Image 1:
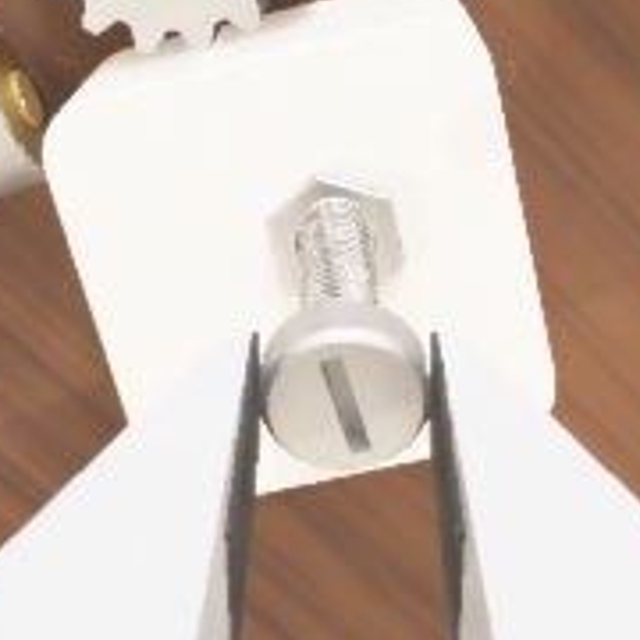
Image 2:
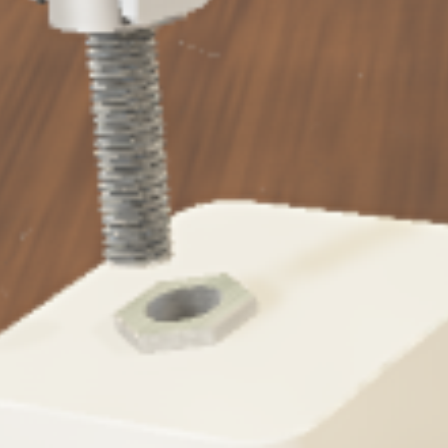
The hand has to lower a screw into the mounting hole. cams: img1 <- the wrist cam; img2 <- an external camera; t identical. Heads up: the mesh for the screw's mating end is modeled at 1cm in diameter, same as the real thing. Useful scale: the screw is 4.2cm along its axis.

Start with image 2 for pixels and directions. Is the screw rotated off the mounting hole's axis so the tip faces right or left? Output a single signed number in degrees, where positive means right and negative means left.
-8
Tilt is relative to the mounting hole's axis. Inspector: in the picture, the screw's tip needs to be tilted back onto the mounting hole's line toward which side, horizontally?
Right
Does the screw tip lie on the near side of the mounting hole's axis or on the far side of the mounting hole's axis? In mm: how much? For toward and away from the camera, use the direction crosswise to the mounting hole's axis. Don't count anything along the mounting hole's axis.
Near side, 3.0 mm
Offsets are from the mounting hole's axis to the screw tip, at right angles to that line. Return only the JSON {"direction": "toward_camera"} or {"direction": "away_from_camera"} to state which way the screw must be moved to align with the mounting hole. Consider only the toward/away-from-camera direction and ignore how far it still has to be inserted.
{"direction": "away_from_camera"}
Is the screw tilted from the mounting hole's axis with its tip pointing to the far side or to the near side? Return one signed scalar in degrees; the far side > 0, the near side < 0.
-7
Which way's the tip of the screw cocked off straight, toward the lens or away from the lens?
Toward
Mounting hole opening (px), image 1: (335, 245)
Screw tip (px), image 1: (334, 228)
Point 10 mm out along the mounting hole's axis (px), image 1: (335, 268)
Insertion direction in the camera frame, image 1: [0.00, -0.38, 0.93]
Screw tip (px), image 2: (139, 259)
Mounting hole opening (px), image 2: (183, 303)
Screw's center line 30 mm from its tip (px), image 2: (122, 52)
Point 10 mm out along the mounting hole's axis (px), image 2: (169, 241)
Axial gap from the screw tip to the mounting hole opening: 9.5 mm
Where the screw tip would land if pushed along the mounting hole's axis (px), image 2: (153, 319)
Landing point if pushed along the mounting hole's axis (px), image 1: (335, 208)
